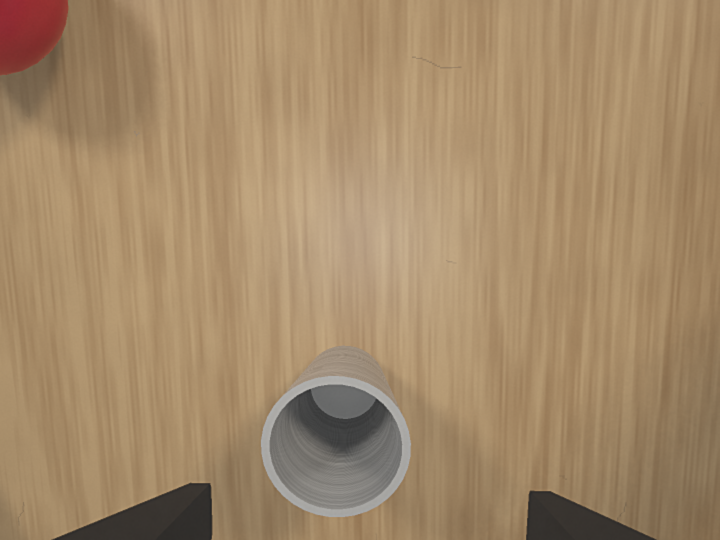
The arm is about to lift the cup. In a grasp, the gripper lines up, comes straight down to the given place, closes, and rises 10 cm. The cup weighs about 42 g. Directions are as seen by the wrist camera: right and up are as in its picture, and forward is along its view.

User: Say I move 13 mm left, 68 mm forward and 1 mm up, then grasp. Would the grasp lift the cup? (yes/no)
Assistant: yes

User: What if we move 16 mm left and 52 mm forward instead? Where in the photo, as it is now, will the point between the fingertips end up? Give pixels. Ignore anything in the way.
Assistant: (326, 456)

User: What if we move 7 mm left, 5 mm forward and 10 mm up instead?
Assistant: (345, 472)

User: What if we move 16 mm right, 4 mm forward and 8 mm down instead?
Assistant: (421, 533)
